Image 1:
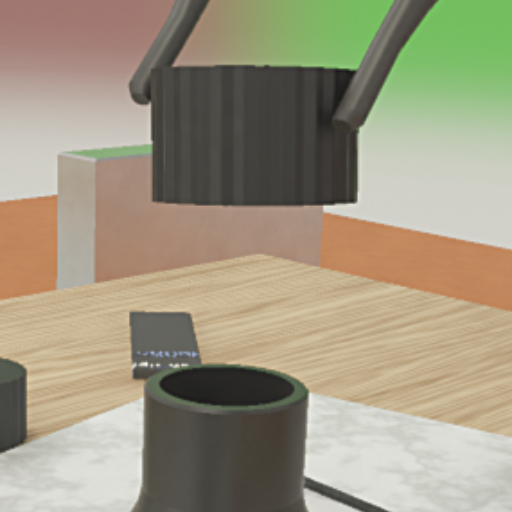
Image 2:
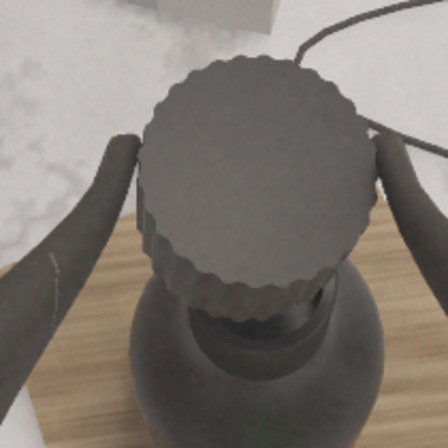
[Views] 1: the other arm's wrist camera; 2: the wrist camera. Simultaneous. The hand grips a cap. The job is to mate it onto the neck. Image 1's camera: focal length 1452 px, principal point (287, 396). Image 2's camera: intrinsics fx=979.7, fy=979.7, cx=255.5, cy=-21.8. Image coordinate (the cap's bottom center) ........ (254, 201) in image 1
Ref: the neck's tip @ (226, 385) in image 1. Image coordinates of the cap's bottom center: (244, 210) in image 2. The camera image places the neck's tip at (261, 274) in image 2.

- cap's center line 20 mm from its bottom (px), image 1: (255, 80)
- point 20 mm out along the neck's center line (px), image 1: (231, 274)
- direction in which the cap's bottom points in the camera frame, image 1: [-0.01, 0.98, 0.17]
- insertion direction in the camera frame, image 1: [-0.05, 0.95, 0.30]
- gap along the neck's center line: 0.0330 m
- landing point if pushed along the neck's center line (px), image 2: (242, 279)
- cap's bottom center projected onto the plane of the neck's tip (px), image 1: (246, 388)
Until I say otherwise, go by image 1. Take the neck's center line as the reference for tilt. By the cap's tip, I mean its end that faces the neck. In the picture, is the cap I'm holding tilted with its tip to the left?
No
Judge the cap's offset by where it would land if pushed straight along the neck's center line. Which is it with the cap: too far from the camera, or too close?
Too close to the camera, 1.0 mm.
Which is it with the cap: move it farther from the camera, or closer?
Move it farther from the camera, 1.0 mm.
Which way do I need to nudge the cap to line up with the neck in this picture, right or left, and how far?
Left, 3.5 mm
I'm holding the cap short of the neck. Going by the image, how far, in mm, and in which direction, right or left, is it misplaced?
3.5 mm, right
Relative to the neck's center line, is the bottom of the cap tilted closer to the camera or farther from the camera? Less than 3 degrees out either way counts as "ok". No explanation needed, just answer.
closer
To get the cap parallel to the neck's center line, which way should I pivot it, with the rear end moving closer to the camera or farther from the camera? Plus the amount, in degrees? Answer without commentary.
closer, 7 degrees
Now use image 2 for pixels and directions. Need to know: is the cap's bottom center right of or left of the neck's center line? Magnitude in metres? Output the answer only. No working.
left, 0.0035 m
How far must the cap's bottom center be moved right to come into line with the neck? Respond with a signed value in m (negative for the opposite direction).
0.0035
